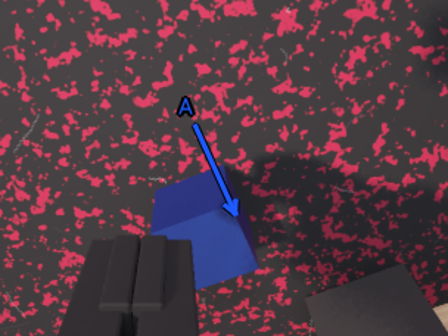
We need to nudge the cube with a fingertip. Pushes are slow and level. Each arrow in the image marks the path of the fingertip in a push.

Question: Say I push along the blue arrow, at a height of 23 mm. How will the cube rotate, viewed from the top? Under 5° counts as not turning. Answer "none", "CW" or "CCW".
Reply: CW
